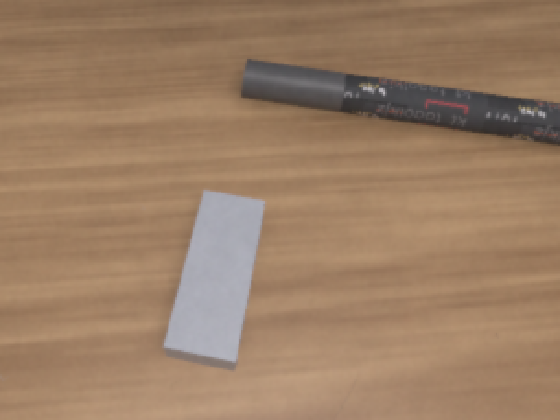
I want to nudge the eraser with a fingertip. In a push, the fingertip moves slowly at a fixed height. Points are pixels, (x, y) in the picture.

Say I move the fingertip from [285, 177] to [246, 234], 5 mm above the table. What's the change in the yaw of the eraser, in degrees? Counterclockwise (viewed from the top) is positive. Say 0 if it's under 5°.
0
